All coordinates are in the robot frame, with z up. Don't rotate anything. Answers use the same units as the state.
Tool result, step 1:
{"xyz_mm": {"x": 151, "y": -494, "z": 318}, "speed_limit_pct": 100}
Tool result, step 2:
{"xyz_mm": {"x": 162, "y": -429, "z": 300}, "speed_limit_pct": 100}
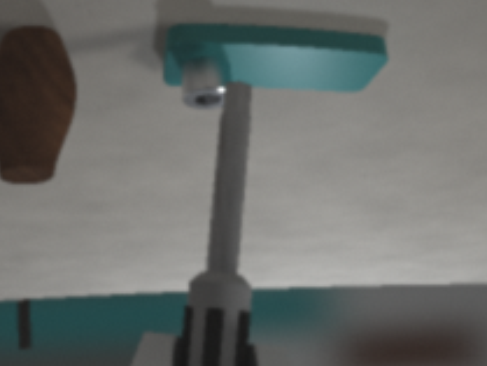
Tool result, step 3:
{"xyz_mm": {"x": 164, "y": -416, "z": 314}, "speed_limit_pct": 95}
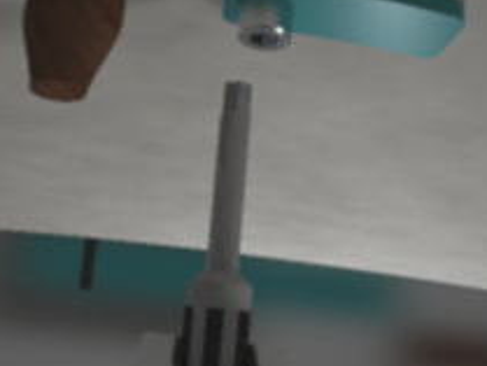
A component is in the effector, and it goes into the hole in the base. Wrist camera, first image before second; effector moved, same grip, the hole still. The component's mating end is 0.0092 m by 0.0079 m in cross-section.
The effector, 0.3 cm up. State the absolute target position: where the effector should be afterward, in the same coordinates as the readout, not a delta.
{"x": 164, "y": -416, "z": 317}
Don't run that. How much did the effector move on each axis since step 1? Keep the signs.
{"x": 13, "y": 78, "z": -4}
